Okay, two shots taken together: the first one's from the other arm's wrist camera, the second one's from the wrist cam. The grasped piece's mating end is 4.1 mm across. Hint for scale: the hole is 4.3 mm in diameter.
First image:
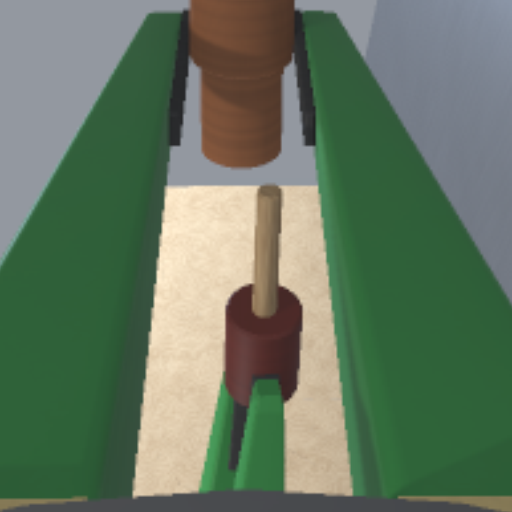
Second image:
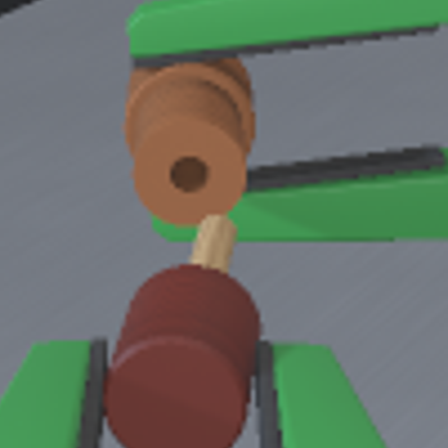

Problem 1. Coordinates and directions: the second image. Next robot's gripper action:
Tilt the grasped piece's rear end 6° to the right, pivoting on its tip. Shift the grasped piece 3.0 mm to the left and 4.2 mm nearer to the camera. Then slide it straight in.
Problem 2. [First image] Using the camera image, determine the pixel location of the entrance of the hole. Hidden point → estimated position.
(241, 146)
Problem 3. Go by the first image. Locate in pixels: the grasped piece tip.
(269, 190)
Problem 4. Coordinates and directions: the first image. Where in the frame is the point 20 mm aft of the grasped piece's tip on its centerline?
(265, 285)
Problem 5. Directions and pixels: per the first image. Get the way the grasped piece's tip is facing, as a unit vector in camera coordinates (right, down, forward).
[0.03, -0.88, -0.48]
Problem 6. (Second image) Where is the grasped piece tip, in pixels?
(218, 230)
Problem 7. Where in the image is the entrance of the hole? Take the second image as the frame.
(189, 174)
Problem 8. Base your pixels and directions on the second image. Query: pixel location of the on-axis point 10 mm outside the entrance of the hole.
(189, 206)
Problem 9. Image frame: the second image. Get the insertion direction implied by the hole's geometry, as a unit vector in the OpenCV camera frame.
[0.05, -0.39, 0.92]
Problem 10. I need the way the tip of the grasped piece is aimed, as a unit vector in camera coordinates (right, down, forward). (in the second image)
[0.15, -0.38, 0.91]
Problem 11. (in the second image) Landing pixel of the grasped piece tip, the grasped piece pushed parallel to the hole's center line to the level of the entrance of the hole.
(217, 209)
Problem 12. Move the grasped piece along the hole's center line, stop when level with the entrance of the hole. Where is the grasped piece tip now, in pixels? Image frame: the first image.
(270, 155)
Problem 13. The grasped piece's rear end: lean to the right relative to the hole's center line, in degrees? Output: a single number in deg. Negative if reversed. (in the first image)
-1
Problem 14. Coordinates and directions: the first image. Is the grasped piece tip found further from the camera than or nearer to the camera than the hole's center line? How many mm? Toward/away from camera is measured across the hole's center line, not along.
2.5 mm nearer
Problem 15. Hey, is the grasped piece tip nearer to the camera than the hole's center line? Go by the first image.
yes
